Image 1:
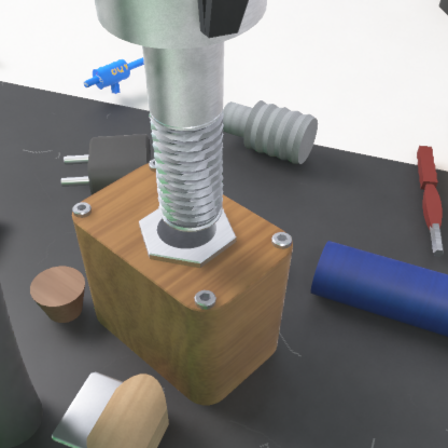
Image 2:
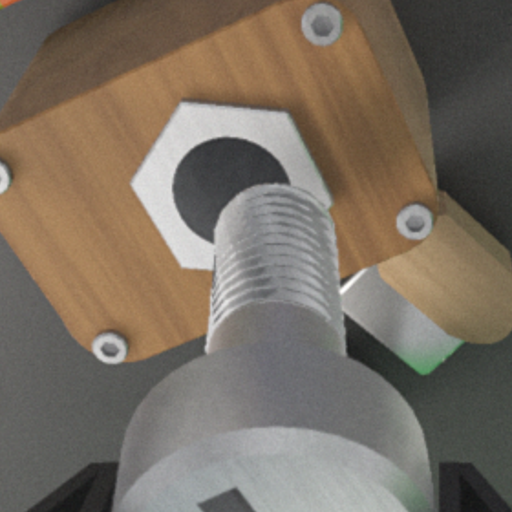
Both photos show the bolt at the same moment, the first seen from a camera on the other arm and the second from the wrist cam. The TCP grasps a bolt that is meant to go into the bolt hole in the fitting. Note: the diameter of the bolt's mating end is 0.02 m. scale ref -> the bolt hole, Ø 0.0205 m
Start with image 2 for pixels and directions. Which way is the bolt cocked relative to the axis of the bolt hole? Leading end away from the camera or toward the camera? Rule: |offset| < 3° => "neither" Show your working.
Leading end at (276, 236)
50 mm back along its center line: (276, 416)
If it were straight, that would be at (255, 407)
The difference has a component of 6.1 px away from the camera
At about 6.28 px/mm, that's 6.1 / 6.28 = 1.0 mm
Its rear end leans asin(1.0 / 50) = 1° that way, so its leading end points toward the camera
Final answer: neither
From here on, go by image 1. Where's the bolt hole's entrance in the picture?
(186, 228)
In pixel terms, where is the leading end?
(191, 211)
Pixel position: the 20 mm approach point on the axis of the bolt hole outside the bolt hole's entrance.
(184, 179)
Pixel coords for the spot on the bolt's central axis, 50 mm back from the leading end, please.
(183, 54)
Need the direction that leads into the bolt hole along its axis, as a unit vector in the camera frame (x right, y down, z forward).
[0.03, 0.63, 0.78]
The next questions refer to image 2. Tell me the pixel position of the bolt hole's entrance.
(232, 194)
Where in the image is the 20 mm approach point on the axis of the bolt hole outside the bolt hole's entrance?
(222, 247)
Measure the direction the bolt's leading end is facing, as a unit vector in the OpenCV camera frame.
[-0.10, -0.65, 0.76]
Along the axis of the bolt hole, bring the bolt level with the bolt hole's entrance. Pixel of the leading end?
(280, 200)
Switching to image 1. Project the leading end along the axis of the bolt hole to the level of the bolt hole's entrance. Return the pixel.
(192, 244)
